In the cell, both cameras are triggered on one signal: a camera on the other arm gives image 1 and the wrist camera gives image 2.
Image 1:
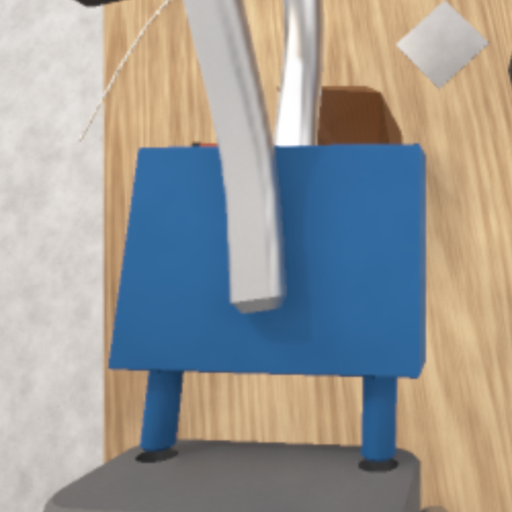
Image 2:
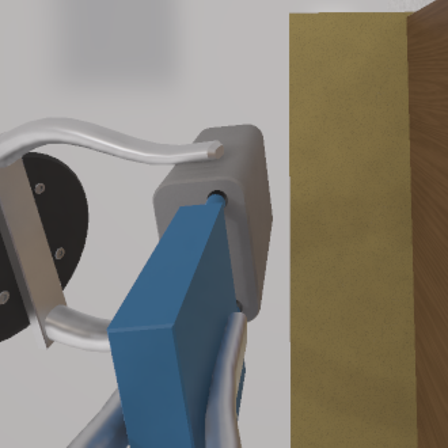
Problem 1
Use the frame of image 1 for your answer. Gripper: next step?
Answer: It's lined up and straight, so push it straight in.
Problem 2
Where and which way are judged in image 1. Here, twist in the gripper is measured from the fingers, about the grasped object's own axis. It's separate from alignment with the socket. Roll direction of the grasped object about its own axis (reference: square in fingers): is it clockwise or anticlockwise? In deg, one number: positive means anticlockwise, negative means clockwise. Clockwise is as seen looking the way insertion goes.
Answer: +5
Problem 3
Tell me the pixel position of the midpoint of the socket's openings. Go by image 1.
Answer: [265, 459]
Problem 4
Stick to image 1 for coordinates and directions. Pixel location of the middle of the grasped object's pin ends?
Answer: [265, 451]
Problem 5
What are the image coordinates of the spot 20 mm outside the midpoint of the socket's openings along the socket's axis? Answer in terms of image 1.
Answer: [273, 336]
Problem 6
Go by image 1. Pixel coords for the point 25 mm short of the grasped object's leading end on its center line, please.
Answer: [276, 300]
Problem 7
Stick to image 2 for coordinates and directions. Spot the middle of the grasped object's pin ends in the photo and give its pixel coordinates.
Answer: [224, 257]
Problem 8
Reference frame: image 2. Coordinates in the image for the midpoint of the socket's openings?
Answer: [225, 255]
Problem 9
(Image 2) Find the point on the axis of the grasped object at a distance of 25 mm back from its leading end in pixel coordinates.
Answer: [203, 324]
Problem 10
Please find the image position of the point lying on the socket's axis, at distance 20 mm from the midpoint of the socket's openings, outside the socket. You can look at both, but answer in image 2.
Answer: [210, 304]
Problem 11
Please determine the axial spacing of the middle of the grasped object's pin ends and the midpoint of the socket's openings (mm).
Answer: 1.2
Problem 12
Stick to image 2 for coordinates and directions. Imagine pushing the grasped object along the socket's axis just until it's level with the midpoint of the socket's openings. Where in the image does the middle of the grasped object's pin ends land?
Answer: [225, 255]
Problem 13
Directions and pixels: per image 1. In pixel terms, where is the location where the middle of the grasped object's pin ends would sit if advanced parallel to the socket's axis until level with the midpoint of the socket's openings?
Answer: [265, 459]
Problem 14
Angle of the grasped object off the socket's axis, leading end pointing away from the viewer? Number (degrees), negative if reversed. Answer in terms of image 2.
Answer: 0
